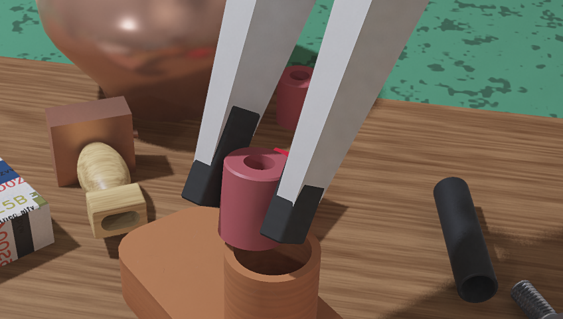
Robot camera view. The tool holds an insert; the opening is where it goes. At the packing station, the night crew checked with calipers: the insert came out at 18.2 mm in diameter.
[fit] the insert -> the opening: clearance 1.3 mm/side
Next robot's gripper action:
Tilt the insert's tail end 4° to the left and 7° nearer to the camera, pivoting on its leading end. Shift the insert 0.56 cm to the right and 0.50 cm nearer to the camera. Then slide it straight in.
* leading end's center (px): [251, 231]
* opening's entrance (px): [272, 248]
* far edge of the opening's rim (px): [272, 224]
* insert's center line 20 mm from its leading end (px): [258, 166]
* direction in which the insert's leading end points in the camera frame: [-0.11, 0.88, 0.46]
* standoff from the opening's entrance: 0.15 cm
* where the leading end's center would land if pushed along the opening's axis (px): [251, 236]
